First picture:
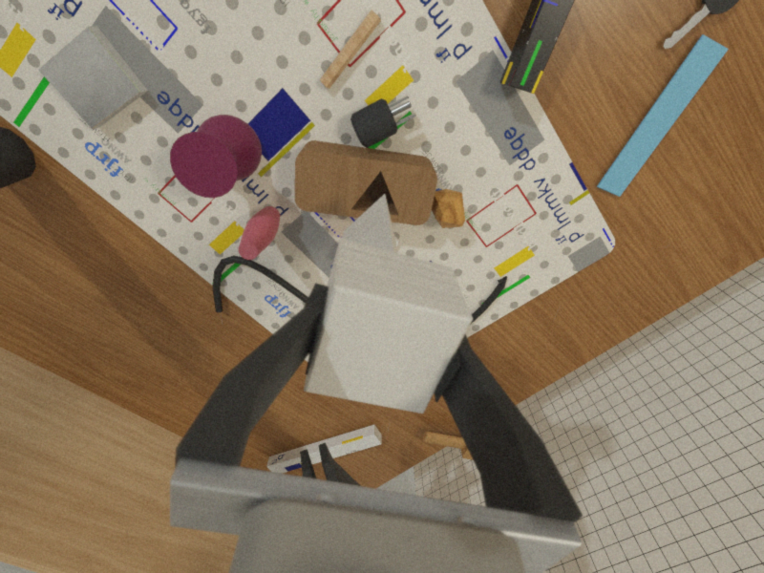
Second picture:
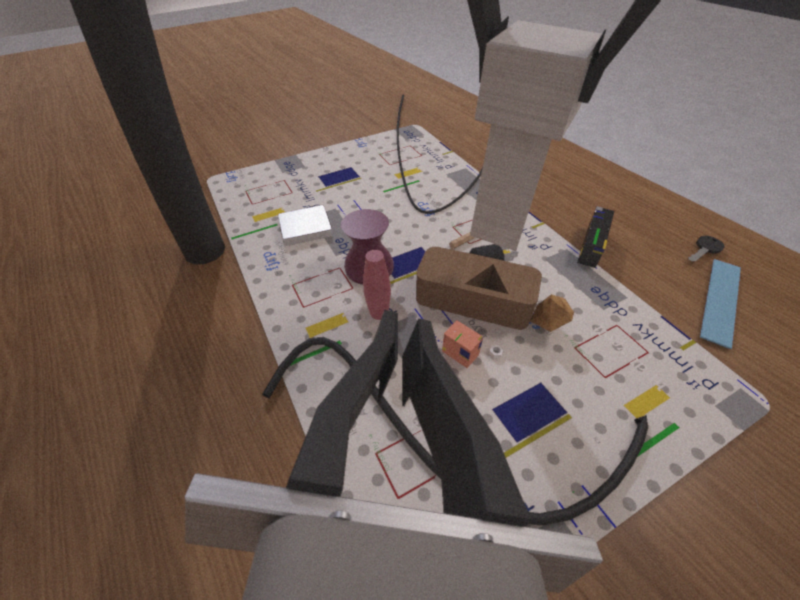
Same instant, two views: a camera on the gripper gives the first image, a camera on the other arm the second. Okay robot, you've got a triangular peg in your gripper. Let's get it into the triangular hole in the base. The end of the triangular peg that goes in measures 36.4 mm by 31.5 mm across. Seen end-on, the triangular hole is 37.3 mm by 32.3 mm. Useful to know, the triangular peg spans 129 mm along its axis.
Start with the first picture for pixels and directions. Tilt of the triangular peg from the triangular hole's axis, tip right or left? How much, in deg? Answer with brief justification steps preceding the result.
Tip at (375, 224)
50 mm back along its center line: (377, 259)
If it were straight, that would be at (374, 260)
The difference has a component of 3.0 px right
At about 1.87 px/mm, that's 3.0 / 1.87 = 1.6 mm
Its back end leans asin(1.6 / 50) = 2° that way, so its tip points left
Answer: left, 2 degrees
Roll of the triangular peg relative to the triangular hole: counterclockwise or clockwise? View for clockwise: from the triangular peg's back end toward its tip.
clockwise
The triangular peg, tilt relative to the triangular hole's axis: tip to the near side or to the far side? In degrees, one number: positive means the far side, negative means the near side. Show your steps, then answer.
If it were straight, the triangular peg would be seen about 23° from end-on
It's seen about 22° from end-on
Its back end leans 23 - 22 = 1° to the near side, so its tip points to the far side
Answer: 1
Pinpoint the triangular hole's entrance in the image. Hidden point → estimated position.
(377, 199)
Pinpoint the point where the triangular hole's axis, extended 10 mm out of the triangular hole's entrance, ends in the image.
(376, 203)
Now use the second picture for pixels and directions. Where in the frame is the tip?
(497, 235)
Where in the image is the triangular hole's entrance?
(488, 280)
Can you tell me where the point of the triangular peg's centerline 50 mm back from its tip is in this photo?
(512, 175)
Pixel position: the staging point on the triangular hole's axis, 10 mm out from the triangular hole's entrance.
(490, 271)
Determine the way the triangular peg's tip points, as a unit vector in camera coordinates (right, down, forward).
[-0.02, 0.67, 0.74]
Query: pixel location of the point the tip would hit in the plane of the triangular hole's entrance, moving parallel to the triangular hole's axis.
(487, 280)
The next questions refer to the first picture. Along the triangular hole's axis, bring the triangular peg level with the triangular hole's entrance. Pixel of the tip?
(375, 199)
